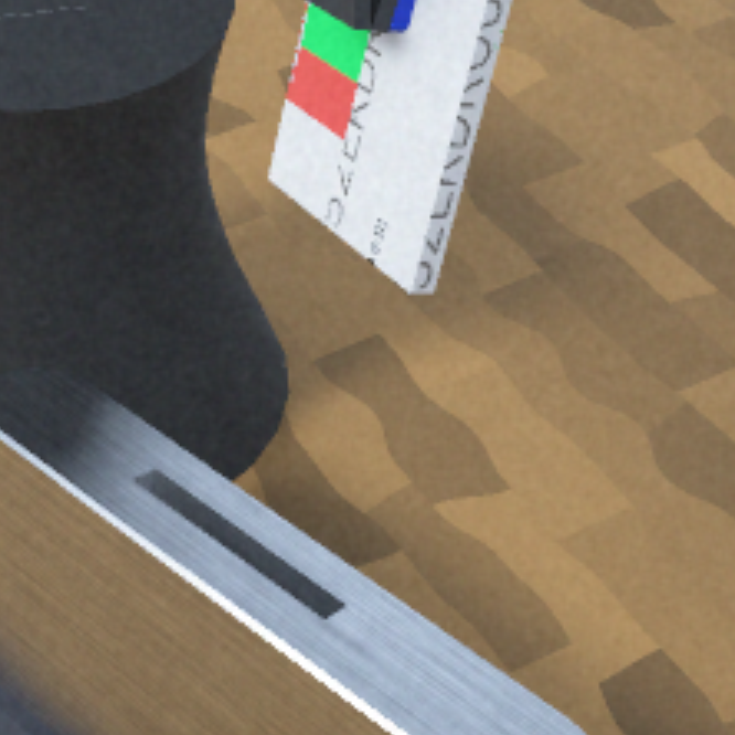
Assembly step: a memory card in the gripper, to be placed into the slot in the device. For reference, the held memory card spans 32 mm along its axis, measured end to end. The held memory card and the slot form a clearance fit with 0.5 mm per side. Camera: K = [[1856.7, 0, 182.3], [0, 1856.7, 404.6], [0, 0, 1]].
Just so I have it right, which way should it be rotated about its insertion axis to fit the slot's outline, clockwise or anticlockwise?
Anticlockwise

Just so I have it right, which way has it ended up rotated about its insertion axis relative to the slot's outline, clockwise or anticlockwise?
Clockwise

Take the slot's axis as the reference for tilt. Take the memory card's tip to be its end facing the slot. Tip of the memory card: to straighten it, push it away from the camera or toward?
Away

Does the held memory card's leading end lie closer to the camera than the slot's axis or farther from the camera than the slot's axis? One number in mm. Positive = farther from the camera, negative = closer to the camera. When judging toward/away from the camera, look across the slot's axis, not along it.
-3

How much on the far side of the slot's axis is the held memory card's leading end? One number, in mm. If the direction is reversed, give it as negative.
-3

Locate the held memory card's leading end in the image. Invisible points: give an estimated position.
(345, 234)

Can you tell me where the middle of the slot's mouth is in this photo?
(236, 540)

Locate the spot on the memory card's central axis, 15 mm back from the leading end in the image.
(388, 57)

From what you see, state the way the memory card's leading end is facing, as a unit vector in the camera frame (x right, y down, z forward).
[-0.19, 0.89, 0.42]

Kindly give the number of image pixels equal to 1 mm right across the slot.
10.7

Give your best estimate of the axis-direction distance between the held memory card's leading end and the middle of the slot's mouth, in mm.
36 mm

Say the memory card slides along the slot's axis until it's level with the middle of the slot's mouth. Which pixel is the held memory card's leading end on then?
(277, 567)

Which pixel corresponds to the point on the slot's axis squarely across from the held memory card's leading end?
(298, 209)
